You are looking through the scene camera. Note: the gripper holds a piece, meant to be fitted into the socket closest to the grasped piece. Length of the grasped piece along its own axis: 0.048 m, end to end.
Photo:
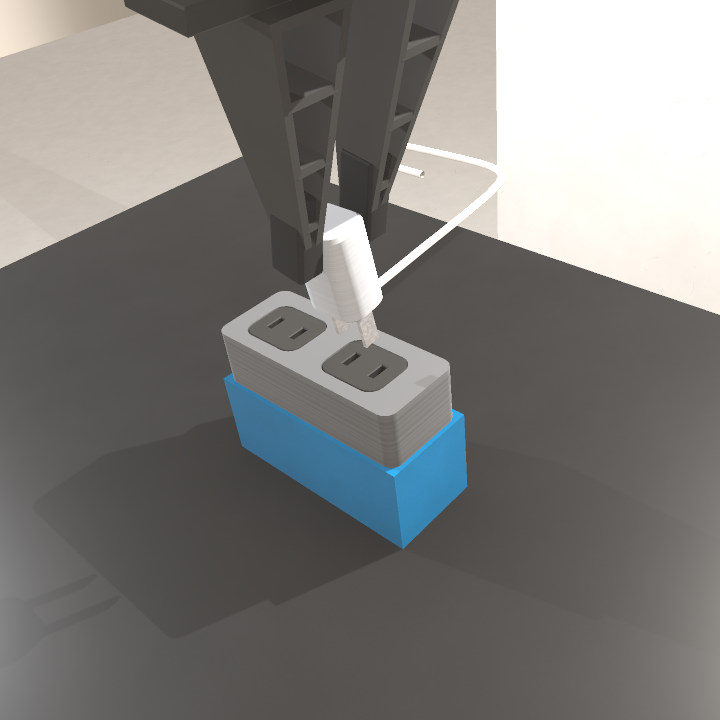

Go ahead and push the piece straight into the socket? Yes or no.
No. Tilt the piece's tail end 7° to the right and 7° away from the viewer, pivoting on its tip. Shift the piece 0.8 mm to the right and 1.9 mm away from the viewer. Then slide it straight in.
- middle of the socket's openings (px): (364,364)
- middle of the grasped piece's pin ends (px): (357,336)
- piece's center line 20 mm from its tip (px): (344,292)
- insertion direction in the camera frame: [0.11, 0.79, 0.60]
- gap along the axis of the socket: 14.2 mm
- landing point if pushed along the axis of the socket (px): (362,368)
